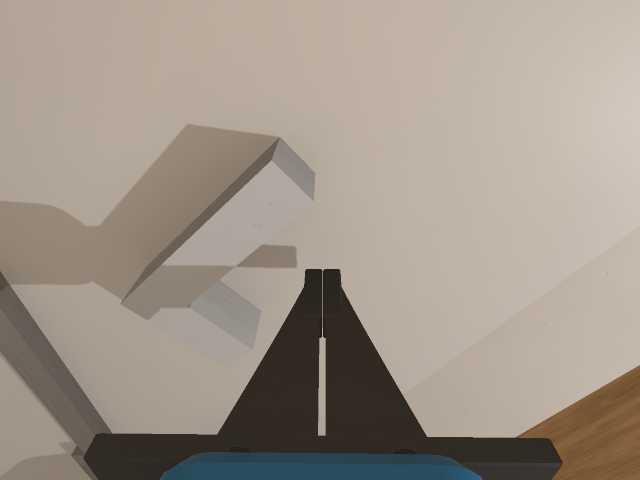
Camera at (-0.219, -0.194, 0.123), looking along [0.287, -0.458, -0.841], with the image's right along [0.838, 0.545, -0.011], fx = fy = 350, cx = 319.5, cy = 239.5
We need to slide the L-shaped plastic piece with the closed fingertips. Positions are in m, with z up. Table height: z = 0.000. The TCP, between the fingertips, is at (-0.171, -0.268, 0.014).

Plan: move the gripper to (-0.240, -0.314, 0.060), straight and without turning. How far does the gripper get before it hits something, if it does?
All the way
